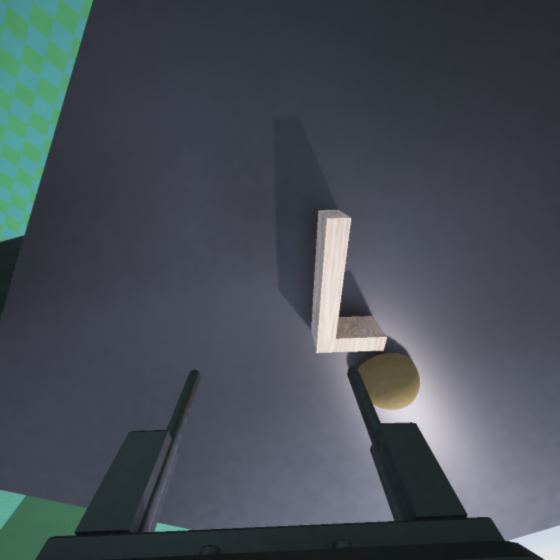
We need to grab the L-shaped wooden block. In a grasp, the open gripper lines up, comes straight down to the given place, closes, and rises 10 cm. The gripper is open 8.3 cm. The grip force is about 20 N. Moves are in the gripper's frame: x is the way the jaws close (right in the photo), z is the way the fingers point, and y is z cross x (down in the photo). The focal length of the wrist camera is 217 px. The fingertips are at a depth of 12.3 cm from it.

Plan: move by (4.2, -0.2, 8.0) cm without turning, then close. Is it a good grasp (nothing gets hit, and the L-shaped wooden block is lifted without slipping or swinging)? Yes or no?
Yes

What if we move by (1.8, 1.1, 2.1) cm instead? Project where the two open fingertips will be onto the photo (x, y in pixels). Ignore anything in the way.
(240, 358) and (362, 356)

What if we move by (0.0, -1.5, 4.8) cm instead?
(216, 304) and (330, 302)

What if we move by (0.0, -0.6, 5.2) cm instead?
(219, 311) and (327, 309)

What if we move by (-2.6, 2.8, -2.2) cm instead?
(147, 445) and (303, 440)

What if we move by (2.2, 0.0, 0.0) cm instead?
(240, 373) and (384, 369)

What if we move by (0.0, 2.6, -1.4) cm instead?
(201, 426) and (347, 421)

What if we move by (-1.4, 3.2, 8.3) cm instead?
(217, 325) and (302, 323)

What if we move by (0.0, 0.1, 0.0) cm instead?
(200, 374) and (346, 370)
